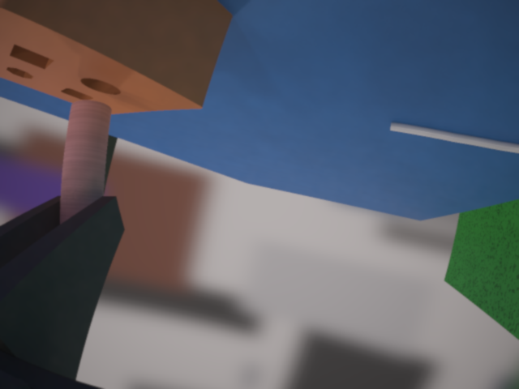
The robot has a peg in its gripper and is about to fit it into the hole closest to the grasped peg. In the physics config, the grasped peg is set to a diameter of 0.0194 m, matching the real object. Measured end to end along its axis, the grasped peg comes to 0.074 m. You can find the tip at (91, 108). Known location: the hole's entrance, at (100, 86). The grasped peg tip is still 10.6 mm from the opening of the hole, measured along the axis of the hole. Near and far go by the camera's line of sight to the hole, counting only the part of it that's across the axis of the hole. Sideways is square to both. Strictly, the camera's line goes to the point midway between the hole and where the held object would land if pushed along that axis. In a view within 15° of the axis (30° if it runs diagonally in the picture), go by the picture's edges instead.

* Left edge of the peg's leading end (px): (71, 105)
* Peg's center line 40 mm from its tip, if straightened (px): (69, 195)
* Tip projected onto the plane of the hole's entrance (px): (99, 86)

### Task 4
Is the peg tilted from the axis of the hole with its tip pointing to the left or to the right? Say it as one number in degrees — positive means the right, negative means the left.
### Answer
-9

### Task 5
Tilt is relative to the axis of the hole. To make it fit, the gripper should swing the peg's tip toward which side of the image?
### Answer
Right
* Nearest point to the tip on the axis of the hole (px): (92, 108)

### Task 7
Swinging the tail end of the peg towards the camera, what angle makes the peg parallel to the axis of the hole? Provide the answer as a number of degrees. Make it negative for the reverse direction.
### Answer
-11

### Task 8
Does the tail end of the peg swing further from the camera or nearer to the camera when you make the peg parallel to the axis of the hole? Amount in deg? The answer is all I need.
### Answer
Further, 11°
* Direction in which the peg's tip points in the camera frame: [0.00, -1.00, 0.09]
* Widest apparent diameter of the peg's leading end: 40 px
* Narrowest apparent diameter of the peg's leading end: 15 px
